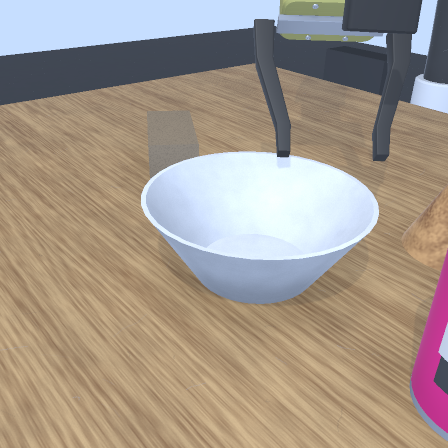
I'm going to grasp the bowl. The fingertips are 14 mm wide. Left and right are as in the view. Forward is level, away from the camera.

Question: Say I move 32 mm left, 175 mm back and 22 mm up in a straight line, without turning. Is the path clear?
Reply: Yes.
